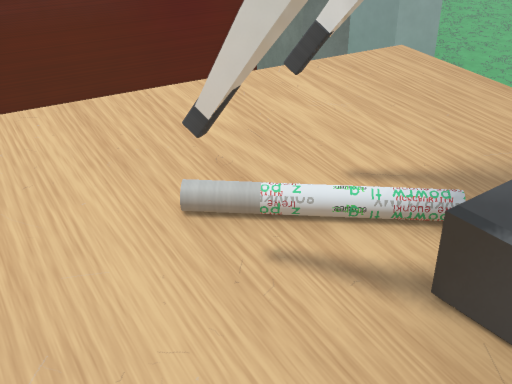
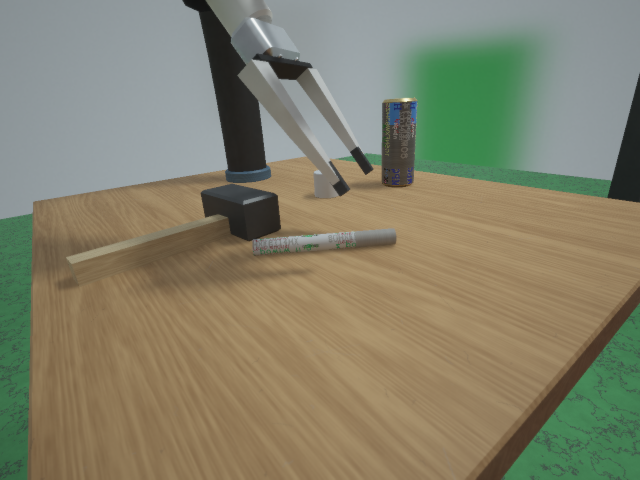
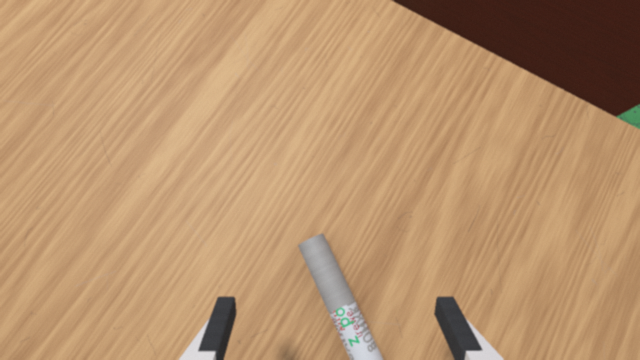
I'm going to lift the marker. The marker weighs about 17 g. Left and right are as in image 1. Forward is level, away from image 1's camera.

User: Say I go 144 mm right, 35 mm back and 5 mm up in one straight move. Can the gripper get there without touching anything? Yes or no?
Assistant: Yes
